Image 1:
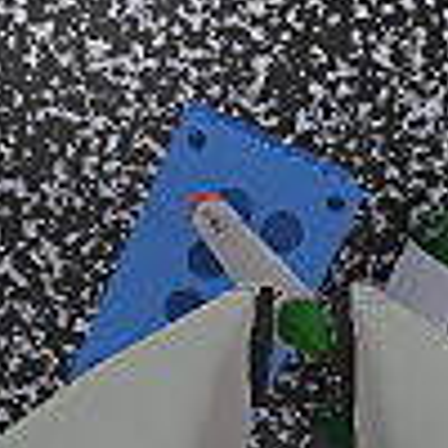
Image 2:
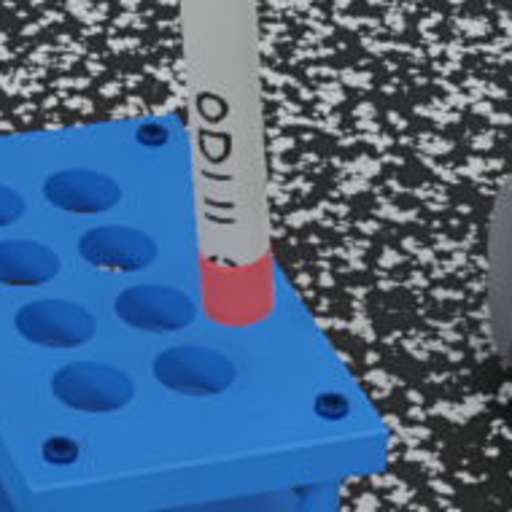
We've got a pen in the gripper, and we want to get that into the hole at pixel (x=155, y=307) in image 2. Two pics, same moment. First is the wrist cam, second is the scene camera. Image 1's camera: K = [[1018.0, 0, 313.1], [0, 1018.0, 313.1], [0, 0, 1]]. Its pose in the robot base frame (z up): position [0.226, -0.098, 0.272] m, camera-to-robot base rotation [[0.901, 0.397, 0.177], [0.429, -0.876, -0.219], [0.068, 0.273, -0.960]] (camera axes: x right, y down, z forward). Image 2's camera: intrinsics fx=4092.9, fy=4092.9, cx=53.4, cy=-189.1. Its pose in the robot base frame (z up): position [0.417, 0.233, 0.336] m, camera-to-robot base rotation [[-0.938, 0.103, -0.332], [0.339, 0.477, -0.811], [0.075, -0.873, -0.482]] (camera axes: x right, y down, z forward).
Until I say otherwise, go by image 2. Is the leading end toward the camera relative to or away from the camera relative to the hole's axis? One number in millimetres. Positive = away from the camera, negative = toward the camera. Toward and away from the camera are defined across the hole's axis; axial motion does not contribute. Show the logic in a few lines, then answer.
Image 2: leading end at [238, 308], hole at [155, 307]
Image 1: leading end at [205, 209], hole at [207, 259]
Let g be the gap along the axis, d the offset away from image 2's camera, and s the offset to the right in image 2
s ≈ 10.3 mm
In image 2 it looks 1.1 mm out along the axis: 0.81 g + 0.58 d - 0.01 s = 1.1
In image 1 it looks -2.1 mm across the axis (right is positive): -0.66 d - 0.75 s = -2.1
Solving: g = 7.6 mm, d = -8.5 mm
=> -8.5
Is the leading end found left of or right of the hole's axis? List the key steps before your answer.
Leading end at [238, 308], hole at [155, 307]
Gap along the axis ≈ 7.6 mm
Pushed straight in, it lands at [232, 357]
Its miss has a component of 82.5 px right
Scale that way ≈ 8.01 px/mm
Offset = 82.5 / 8.01 = 10.3 mm
=> right
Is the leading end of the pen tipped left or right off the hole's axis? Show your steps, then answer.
Leading end at [238, 308]
30 mm back along its center line: [226, 121]
If it were straight, that would be at [262, 103]
The difference has a component of 34.6 px left
At about 8.4 px/mm, that's 34.6 / 8.4 = 4.1 mm
Its tail end leans asin(4.1 / 30) = 8° that way, so its leading end points right
=> right
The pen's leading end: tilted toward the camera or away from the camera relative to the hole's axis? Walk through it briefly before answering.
If it were straight, the pen would be seen about 55° from end-on
It's seen about 47° from end-on
Its tail end leans 55 - 47 = 8° toward the camera, so its leading end points away from the camera
=> away
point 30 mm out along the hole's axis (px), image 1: [203, 291]
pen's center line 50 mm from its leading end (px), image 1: [249, 261]
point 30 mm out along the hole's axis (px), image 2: [176, 108]
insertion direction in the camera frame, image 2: [-0.07, 0.87, 0.48]
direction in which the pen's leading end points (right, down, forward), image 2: [0.08, 0.81, 0.58]
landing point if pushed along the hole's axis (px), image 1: [206, 203]
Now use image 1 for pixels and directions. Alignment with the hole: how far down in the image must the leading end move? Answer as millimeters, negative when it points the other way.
13.4
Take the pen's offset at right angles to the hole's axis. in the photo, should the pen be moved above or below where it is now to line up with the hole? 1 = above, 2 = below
2
